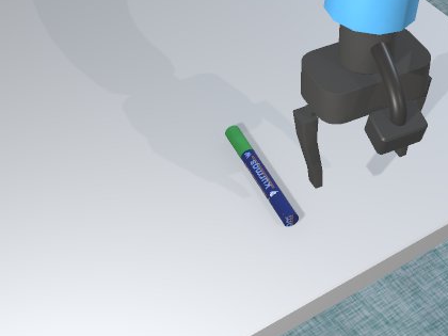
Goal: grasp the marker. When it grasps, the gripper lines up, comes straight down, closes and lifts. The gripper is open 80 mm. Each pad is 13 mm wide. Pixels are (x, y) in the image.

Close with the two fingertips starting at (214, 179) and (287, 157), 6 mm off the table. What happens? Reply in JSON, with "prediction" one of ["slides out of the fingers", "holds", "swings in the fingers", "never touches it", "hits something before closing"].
{"prediction": "holds"}
